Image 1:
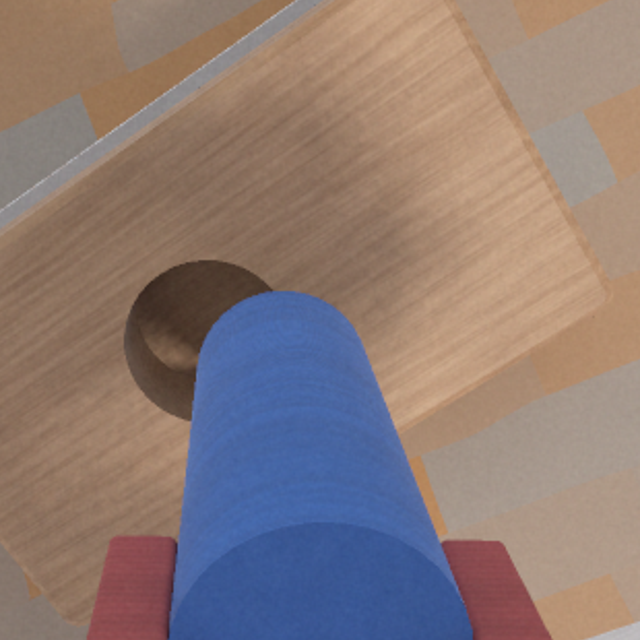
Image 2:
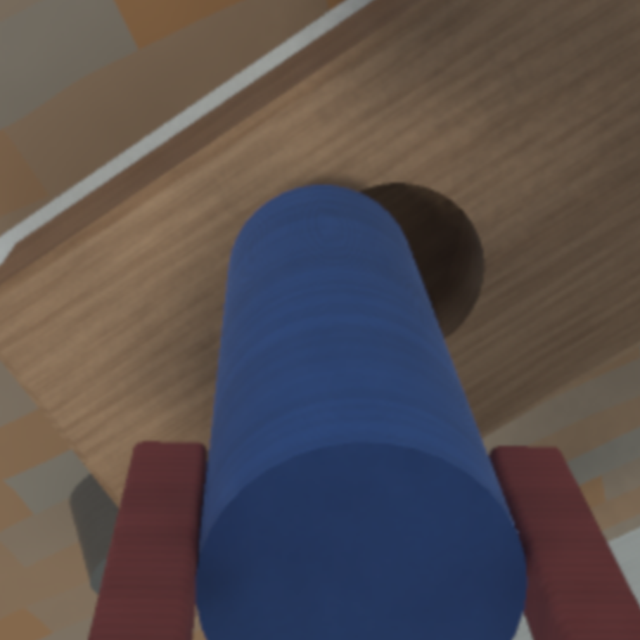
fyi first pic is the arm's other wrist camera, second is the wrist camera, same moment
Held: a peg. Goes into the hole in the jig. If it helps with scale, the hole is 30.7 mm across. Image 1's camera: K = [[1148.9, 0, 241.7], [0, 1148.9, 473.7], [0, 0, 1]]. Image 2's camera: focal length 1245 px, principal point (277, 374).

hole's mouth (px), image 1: (208, 343)
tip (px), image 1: (282, 374)
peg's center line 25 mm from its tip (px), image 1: (288, 421)
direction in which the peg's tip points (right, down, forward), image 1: [-0.01, -0.37, 0.93]
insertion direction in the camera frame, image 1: [-0.01, -0.37, 0.93]
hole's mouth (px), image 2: (394, 271)
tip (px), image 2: (320, 275)
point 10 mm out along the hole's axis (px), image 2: (400, 289)
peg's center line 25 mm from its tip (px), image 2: (326, 327)
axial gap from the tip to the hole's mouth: 1.08 cm
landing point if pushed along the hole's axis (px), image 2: (317, 256)
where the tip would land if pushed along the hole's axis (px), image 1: (279, 357)
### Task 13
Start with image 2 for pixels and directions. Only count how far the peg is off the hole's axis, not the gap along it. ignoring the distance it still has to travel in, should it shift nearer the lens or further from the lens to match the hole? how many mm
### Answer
further from the lens, 5.6 mm
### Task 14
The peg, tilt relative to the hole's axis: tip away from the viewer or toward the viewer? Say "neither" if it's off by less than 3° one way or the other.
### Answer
neither
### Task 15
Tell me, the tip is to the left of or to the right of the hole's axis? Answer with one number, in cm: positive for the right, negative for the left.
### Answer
-1.21
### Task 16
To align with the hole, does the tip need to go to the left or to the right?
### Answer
right
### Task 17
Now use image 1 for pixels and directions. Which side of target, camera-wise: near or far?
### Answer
Far.
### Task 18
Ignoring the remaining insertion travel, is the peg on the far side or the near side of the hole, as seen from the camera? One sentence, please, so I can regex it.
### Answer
It is on the far side.
